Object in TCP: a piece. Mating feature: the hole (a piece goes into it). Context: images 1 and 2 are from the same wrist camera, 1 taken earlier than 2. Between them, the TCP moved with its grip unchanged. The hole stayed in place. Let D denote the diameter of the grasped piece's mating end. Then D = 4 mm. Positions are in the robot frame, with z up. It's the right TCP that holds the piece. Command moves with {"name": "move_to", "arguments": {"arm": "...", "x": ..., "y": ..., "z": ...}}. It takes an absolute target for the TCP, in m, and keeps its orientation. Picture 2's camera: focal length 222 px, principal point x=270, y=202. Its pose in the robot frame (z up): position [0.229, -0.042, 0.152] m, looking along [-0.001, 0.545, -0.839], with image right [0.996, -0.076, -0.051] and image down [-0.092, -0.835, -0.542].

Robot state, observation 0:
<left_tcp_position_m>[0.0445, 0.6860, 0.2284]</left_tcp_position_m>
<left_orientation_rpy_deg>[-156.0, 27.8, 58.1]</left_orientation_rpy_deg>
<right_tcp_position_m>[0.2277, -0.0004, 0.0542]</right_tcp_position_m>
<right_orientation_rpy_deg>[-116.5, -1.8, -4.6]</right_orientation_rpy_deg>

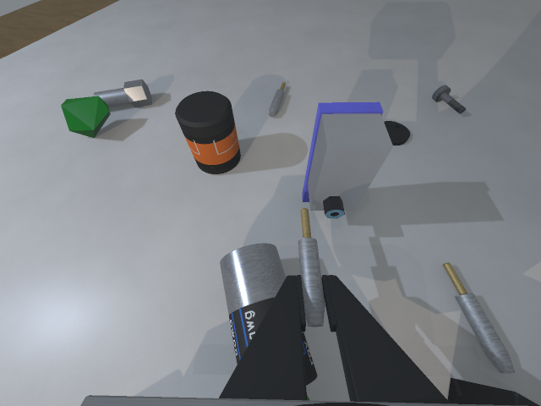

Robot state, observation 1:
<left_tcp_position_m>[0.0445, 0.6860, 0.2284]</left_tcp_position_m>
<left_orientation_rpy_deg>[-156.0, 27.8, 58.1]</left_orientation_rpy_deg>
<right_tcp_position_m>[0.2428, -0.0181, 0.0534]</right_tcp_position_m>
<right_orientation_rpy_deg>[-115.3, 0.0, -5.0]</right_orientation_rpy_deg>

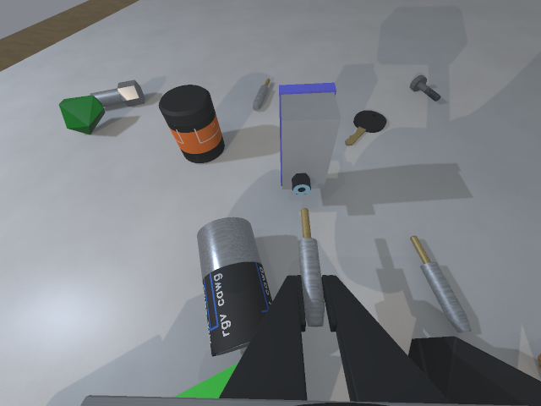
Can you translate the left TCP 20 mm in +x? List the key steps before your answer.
Now at [0.0445, 0.6860, 0.2284]
Move by [0.0200, 0.0000, 0.0000]
x: 0.0445 + 0.0200 = 0.0645
y: 0.6860 + 0.0000 = 0.6860
z: 0.2284 + 0.0000 = 0.2284
Answer: {"name": "move_to", "arguments": {"arm": "left", "x": 0.0645, "y": 0.6860, "z": 0.2284}}

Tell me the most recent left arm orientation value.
[-156.0, 27.8, 58.1]

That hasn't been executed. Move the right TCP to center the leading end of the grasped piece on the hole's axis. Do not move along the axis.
{"name": "move_to", "arguments": {"arm": "right", "x": 0.2429, "y": -0.0181, "z": 0.0479}}
